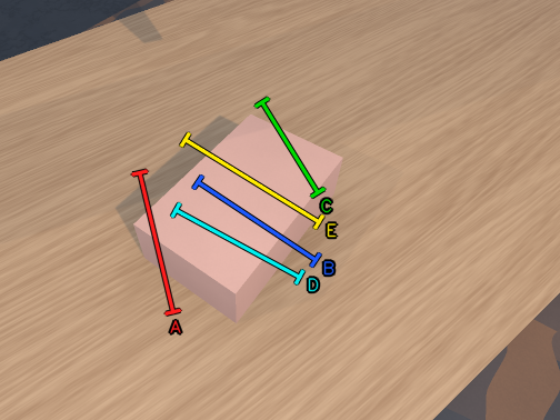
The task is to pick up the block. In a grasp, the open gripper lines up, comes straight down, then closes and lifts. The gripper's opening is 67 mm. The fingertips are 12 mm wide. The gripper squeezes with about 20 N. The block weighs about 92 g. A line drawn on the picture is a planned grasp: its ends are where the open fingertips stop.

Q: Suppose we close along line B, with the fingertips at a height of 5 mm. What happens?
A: It's held firmly, and lifts cleanly.
